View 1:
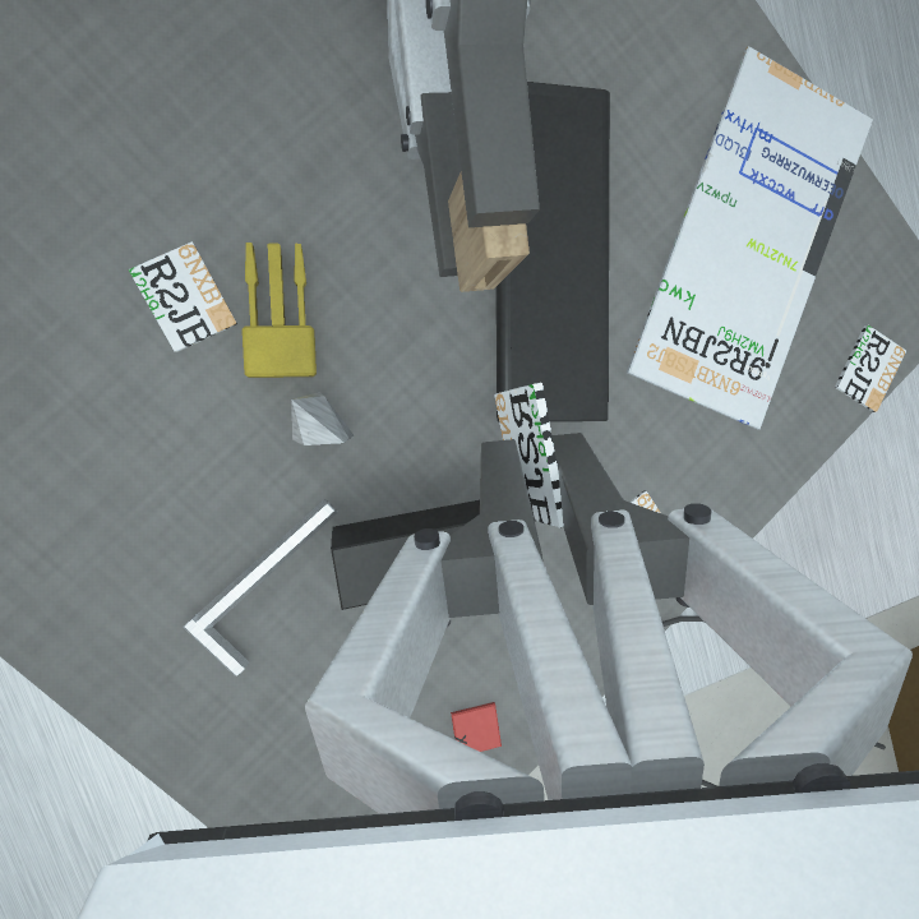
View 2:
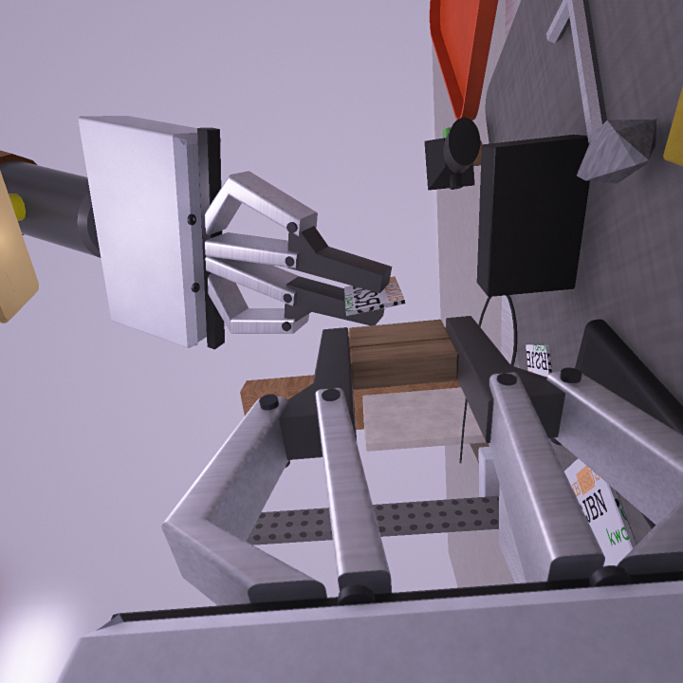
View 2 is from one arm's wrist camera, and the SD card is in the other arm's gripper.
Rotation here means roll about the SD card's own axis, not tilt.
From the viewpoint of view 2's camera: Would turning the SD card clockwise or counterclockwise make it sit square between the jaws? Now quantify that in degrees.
19 degrees clockwise
